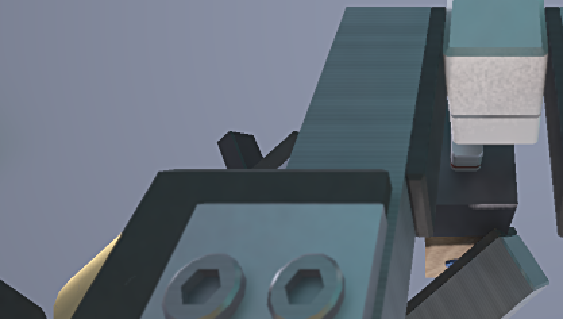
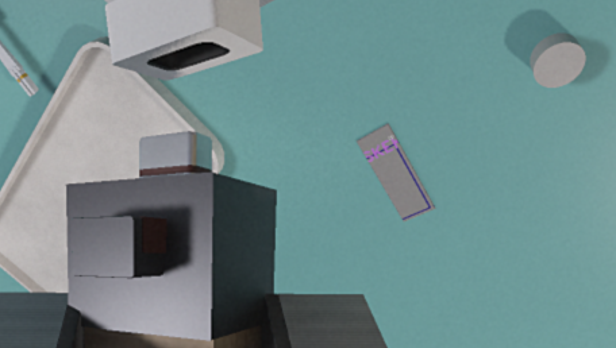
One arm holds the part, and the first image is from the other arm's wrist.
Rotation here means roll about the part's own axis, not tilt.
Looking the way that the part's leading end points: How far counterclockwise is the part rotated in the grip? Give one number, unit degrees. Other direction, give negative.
32
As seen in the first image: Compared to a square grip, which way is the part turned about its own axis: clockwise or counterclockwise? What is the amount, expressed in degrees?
32 deg clockwise
